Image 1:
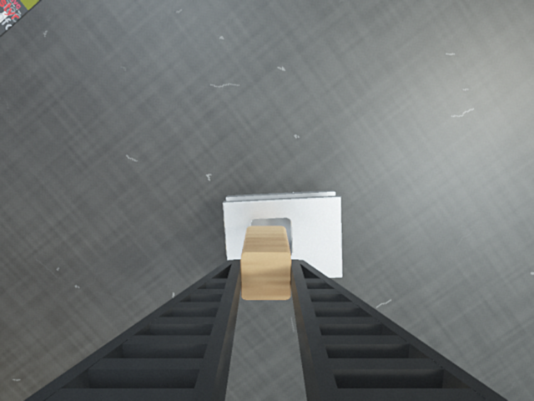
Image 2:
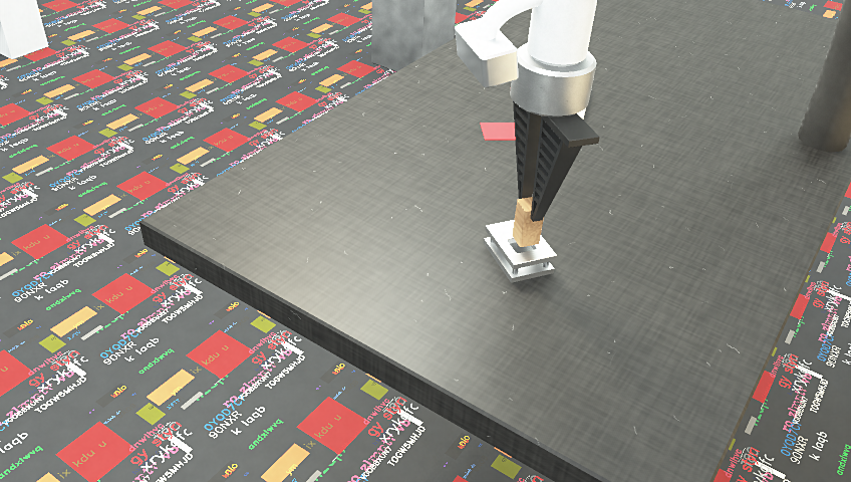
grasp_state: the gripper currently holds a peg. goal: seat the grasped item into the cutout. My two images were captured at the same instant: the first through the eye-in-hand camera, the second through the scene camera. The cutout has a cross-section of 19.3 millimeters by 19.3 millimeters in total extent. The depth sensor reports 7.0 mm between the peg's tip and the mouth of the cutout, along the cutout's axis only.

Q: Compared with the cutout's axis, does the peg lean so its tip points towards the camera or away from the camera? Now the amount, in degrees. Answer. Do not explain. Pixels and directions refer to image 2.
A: 0 deg
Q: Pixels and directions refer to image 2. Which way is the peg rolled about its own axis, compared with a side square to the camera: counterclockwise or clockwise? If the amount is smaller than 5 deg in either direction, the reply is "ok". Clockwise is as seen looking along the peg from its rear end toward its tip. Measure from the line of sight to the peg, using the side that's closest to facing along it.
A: counterclockwise
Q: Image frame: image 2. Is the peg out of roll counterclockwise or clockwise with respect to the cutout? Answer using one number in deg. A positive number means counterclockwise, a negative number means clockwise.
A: -3
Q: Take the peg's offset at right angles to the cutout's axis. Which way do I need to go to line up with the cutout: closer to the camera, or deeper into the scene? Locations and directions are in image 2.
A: Deeper into the scene.
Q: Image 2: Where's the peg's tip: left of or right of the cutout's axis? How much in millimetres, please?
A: right, 2.3 mm
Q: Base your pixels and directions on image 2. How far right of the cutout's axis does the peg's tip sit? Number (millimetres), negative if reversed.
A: 2.3
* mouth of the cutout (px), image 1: [271, 238]
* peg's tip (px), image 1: [265, 245]
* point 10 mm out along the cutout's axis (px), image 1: [272, 244]
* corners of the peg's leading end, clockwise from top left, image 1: [246, 225], [285, 225], [285, 263], [246, 263]
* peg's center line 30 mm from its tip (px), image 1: [265, 269]
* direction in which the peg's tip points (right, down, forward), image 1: [0.00, -0.17, 0.99]
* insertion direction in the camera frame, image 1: [0.00, -0.17, 0.99]
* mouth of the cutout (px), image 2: [521, 244]
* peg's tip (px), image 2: [525, 239]
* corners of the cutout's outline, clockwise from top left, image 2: [506, 239], [526, 235], [537, 248], [516, 253]
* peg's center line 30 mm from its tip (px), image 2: [530, 210]
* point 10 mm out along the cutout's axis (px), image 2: [523, 234]
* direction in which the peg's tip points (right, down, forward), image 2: [-0.05, 0.78, 0.62]
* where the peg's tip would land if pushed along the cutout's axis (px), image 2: [524, 245]
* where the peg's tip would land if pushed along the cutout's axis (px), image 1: [265, 240]
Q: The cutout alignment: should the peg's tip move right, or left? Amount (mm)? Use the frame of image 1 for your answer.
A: right, 2.8 mm
